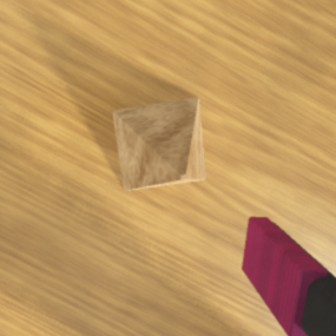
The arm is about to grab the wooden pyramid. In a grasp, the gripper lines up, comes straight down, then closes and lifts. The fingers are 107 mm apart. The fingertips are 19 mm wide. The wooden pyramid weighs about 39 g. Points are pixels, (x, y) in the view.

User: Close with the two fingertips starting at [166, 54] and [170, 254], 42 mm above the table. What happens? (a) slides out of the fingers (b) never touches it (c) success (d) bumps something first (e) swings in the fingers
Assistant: c
